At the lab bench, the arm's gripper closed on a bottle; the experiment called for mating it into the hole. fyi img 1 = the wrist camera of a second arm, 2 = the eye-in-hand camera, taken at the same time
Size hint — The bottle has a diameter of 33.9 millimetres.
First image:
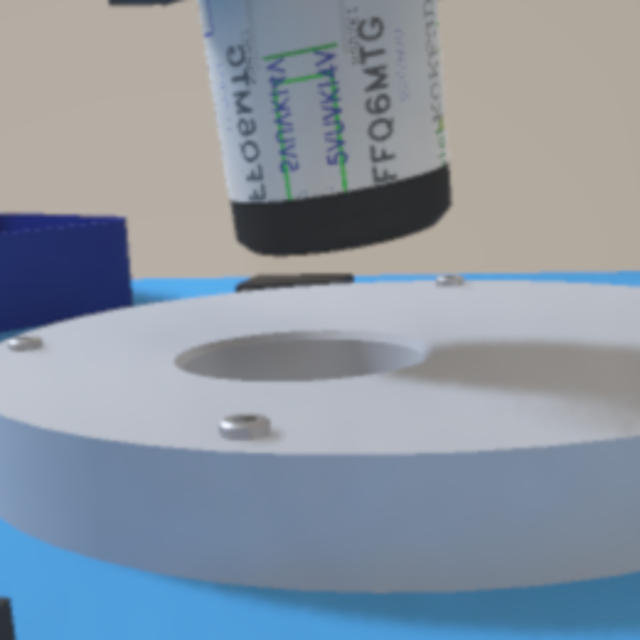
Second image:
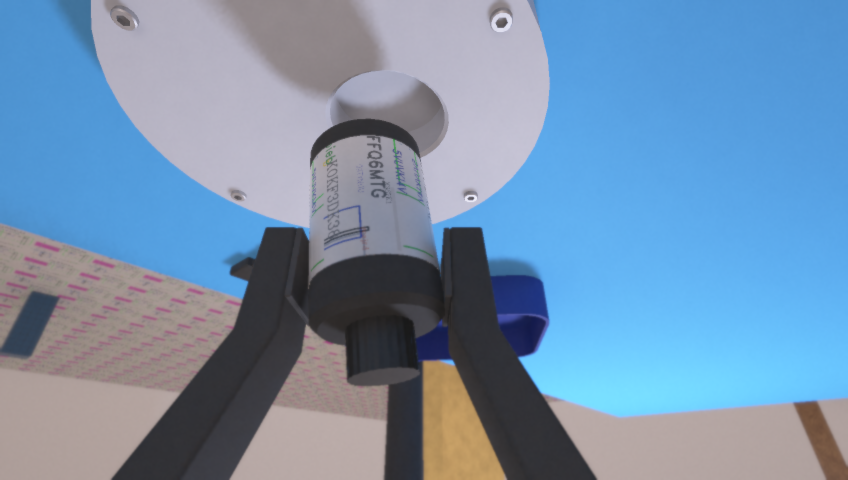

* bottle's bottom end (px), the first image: [343, 233]
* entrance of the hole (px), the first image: [301, 353]
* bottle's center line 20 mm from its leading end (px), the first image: [327, 98]
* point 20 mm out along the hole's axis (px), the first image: [298, 227]
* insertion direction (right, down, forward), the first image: [0.06, 0.93, 0.36]
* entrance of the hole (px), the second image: [387, 122]
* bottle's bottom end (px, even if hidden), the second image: [365, 155]
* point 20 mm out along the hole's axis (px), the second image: [384, 166]
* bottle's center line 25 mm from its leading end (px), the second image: [371, 220]
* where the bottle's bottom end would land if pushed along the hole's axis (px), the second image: [369, 113]
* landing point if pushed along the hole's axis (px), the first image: [344, 351]
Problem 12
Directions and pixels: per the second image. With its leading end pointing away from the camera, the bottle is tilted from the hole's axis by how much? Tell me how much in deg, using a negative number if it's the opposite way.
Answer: 1
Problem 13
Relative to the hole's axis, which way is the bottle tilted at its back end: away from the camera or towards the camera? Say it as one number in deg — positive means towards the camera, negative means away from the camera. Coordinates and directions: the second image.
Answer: 1
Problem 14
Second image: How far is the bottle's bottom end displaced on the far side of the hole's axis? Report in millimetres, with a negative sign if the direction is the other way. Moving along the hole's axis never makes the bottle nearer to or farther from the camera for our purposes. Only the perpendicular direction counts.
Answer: -3.1
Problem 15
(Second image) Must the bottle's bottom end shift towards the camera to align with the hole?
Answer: no
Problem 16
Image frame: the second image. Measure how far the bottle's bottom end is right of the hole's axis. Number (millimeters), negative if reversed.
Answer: -6.3
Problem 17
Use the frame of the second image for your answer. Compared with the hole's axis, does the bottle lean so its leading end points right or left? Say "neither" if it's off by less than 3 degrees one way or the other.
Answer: left
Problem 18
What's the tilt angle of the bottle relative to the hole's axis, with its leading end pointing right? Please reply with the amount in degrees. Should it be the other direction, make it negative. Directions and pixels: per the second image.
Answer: -8
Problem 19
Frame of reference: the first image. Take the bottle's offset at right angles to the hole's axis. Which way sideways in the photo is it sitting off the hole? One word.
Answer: right
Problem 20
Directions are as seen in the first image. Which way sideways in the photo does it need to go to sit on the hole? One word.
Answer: left
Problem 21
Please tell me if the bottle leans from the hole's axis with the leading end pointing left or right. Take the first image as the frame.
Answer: right
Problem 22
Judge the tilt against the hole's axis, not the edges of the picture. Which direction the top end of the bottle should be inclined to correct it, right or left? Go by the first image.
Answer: It should be inclined to the right.
